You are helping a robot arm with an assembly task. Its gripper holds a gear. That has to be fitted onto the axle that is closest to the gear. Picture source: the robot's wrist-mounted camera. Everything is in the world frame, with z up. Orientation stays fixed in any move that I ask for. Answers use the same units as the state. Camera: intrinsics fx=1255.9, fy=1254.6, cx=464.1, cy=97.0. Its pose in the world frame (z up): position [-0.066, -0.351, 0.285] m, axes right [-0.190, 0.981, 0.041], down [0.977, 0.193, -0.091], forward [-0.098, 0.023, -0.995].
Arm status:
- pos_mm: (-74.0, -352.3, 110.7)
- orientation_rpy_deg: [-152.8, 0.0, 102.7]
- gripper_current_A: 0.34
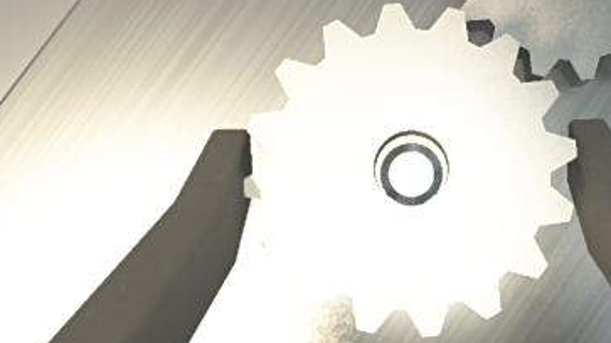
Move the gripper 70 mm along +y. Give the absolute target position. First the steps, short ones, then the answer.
Now at (-74.0, -352.3, 110.7)
Move by (0.0, 70.0, 0.0)
x: -74.0 + 0.0 = -74.0
y: -352.3 + 70.0 = -282.3
z: 110.7 + 0.0 = 110.7
So: (-74.0, -282.3, 110.7)
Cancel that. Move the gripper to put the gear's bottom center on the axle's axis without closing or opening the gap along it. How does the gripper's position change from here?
(0.2, 0.0, 0.0)
